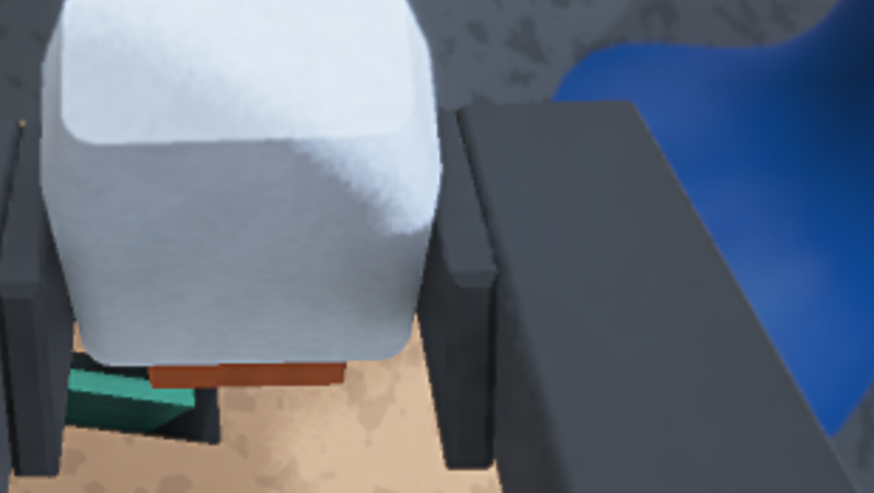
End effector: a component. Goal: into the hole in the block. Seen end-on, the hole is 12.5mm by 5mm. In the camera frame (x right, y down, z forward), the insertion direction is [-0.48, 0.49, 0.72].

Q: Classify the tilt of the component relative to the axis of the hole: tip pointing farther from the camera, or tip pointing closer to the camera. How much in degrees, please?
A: 29° farther

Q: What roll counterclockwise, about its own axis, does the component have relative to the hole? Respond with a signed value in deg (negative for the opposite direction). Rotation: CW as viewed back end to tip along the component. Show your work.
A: Across its tip, its midline runs from (150, 354) to (342, 350)
Matched to the hole, that would run from (150, 359) to (342, 346)
So it's rolled about 2° clockwise
Final answer: -2

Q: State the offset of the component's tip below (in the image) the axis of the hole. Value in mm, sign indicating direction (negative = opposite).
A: 1.0

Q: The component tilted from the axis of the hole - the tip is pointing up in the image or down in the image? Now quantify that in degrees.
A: 17° down

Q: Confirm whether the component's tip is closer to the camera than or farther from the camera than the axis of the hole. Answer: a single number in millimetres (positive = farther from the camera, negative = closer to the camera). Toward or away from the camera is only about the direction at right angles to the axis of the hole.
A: 2.0

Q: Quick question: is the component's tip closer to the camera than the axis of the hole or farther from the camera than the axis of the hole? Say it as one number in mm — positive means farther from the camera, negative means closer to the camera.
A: 2.0
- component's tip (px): (246, 352)
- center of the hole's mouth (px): (138, 397)
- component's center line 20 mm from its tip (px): (241, 225)
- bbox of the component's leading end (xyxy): [150, 316, 345, 390]
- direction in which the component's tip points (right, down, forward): [0.08, 0.55, 0.83]
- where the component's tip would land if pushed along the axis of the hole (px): (168, 398)
